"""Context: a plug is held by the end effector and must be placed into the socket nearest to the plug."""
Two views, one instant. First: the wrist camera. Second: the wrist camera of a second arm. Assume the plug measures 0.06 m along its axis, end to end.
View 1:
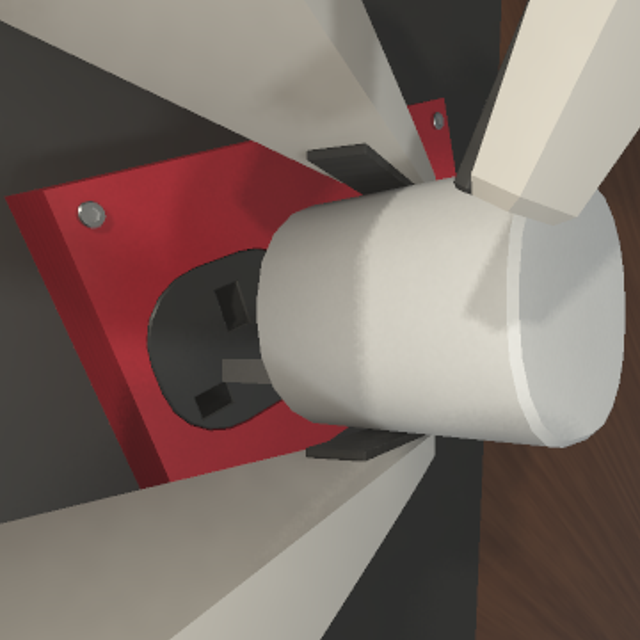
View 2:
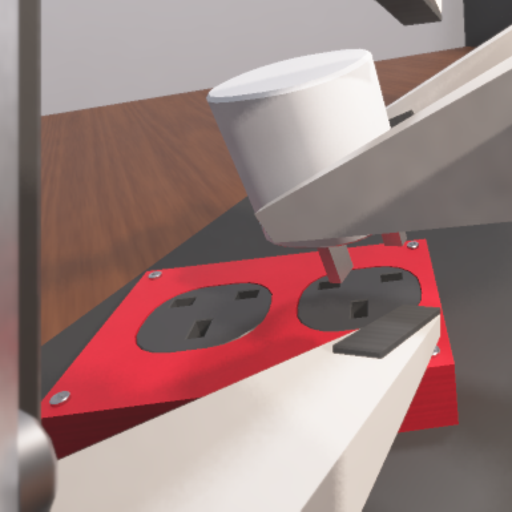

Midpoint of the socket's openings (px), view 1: (243, 338)
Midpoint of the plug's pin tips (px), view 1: (281, 320)
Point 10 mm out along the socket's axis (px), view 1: (270, 344)
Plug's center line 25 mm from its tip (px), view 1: (381, 315)
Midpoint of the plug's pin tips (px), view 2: (353, 260)
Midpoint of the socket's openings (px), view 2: (359, 295)
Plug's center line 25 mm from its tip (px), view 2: (329, 190)
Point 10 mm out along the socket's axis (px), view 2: (355, 269)
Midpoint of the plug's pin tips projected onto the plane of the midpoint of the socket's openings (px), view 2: (360, 306)
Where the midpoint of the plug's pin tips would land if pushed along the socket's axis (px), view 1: (233, 313)
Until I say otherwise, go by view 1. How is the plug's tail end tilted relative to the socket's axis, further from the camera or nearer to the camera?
Further
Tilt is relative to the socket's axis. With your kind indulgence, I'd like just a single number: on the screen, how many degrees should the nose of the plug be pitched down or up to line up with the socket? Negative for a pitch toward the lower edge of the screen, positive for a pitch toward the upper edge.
+8°
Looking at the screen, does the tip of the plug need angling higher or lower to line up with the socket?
Higher
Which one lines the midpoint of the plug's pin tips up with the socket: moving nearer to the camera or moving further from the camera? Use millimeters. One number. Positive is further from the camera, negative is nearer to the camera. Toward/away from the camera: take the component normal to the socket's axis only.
3.5
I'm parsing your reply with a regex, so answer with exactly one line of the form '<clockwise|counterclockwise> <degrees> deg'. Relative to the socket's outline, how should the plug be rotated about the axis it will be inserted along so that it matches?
counterclockwise 25 deg
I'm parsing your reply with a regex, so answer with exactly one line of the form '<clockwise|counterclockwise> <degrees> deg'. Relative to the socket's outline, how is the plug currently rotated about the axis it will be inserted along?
clockwise 25 deg
